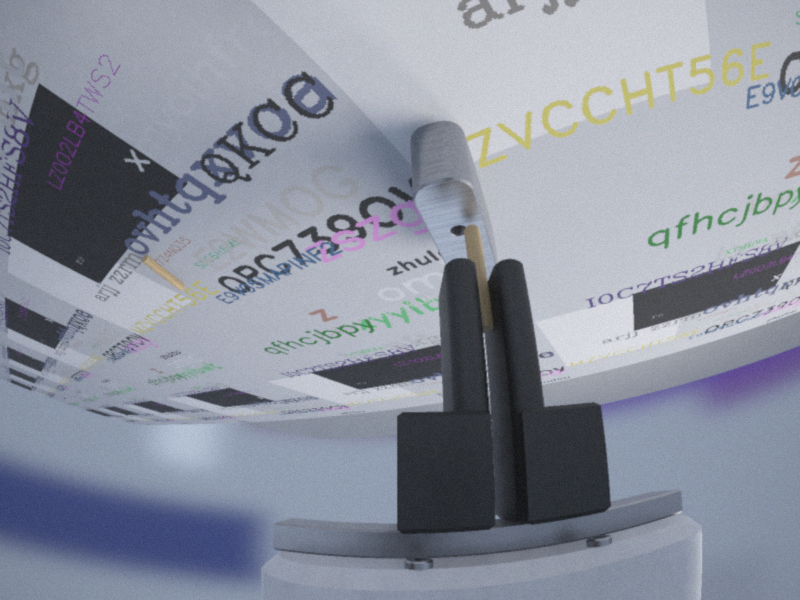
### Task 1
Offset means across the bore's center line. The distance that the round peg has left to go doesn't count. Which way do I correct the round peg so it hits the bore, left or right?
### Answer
left
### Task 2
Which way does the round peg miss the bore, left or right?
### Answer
right
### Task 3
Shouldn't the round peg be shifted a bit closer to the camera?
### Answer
No
